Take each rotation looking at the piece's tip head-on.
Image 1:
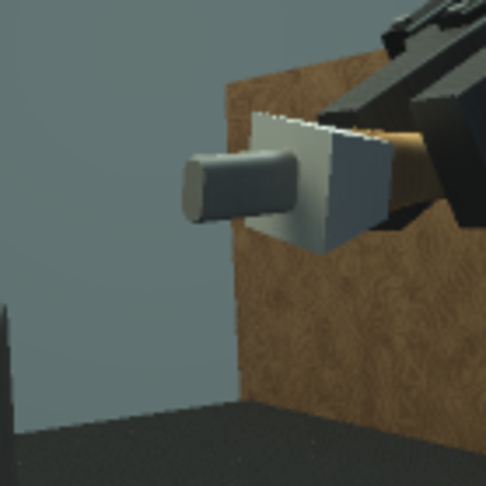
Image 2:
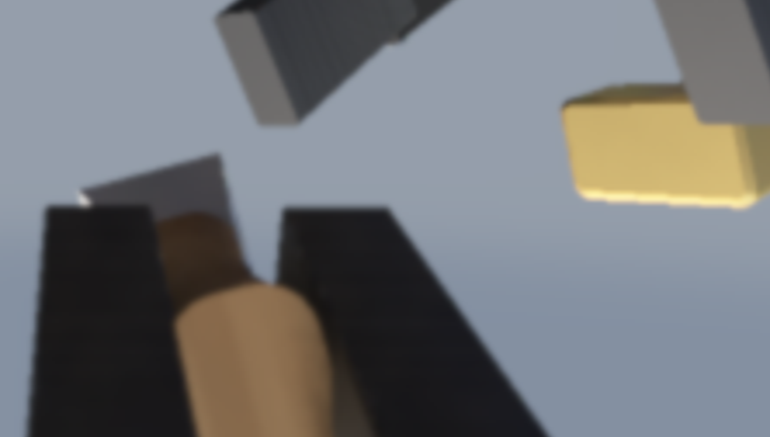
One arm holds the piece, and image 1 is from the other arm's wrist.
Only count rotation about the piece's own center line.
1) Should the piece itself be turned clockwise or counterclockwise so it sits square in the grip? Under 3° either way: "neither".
counterclockwise
